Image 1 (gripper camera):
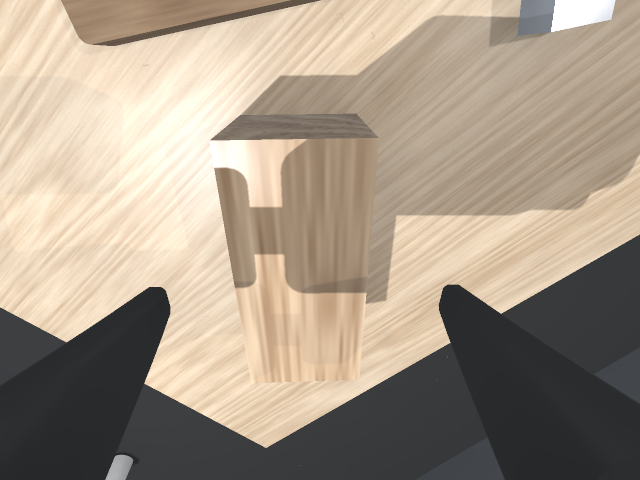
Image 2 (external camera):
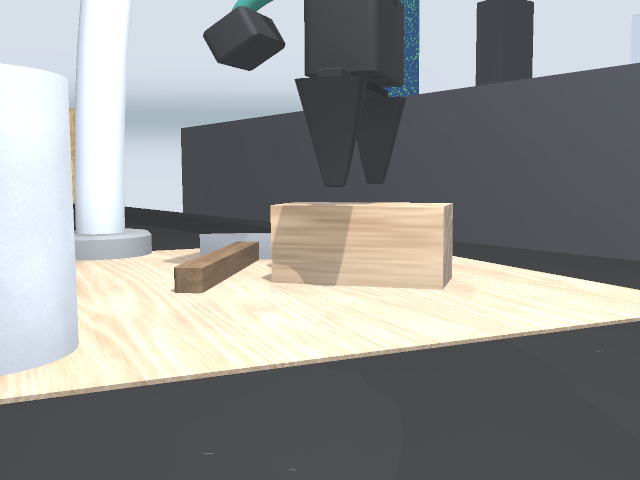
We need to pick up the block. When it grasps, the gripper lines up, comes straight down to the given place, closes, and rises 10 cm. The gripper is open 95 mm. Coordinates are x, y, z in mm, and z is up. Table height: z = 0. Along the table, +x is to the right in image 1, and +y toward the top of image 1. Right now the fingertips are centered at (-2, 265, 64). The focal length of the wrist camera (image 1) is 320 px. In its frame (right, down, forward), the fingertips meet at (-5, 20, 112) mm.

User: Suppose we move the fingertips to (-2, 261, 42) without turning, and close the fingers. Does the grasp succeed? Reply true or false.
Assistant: true
